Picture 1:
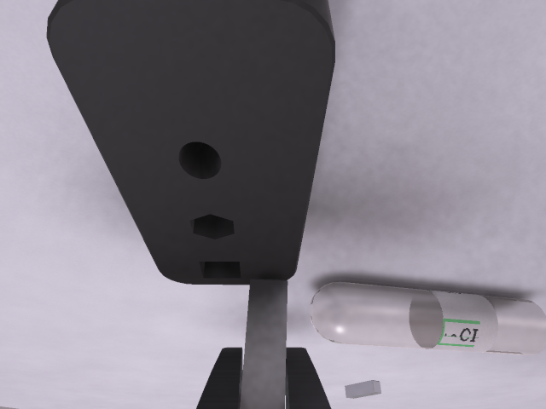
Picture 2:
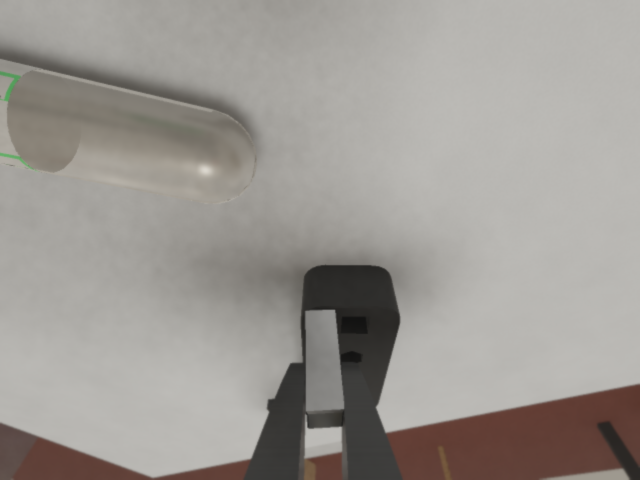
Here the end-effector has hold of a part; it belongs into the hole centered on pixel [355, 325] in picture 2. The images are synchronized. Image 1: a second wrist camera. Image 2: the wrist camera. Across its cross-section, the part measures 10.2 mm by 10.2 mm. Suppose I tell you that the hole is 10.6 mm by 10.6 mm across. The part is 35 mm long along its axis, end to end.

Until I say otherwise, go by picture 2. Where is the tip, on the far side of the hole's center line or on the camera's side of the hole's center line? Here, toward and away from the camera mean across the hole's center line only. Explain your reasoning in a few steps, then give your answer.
Picture 2: tip at (320, 318), hole at (355, 325)
Picture 1: tip at (268, 285), hole at (220, 270)
Let g be the gap along the axis, d the offset away from picture 2's camera, and s the offset to the right in picture 2
s ≈ -12.8 mm
In picture 2 it looks -3.3 mm out along the axis: 0.8 g + 0.59 d + 0.04 s = -3.3
In picture 1 it looks 3.4 mm out along the axis: 0.91 g - 0.41 d + 0.07 s = 3.4
Solving: g = 1.6 mm, d = -6.9 mm
Answer: Camera's side
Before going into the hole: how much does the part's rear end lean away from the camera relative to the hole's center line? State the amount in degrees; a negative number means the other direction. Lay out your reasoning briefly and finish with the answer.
If it were straight, the part would be seen about 52° from end-on
It's seen about 51° from end-on
Its rear end leans 52 - 51 = 1° towards the camera, so its tip points away from the camera
Answer: -1
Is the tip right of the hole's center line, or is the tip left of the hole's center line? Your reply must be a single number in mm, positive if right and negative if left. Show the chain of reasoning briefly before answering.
Tip at (320, 318), hole at (355, 325)
Gap along the axis ≈ 1.7 mm
Pushed straight in, it lands at (320, 314)
Its miss has a component of 34.4 px left
Scale that way ≈ 2.69 px/mm
Offset = 34.4 / 2.69 = 12.8 mm
Answer: -12.8
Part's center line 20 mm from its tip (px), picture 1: (265, 359)
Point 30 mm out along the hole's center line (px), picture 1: (212, 391)
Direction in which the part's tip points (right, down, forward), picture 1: [0.05, -0.84, 0.55]
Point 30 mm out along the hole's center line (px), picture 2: (362, 406)
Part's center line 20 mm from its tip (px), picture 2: (322, 369)
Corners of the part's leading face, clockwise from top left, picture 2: (307, 310), (333, 309), (332, 325), (308, 326)
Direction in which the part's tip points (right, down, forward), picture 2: [-0.06, -0.62, 0.78]
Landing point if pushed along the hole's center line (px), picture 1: (268, 279)
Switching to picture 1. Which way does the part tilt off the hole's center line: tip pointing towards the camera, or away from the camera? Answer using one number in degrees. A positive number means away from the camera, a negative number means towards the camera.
-1
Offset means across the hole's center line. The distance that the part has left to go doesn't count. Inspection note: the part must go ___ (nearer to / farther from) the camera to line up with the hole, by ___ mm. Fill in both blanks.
Nearer to, 5.5 mm
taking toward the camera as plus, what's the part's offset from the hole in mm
-5.5 mm
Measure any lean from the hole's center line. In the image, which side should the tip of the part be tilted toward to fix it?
Left
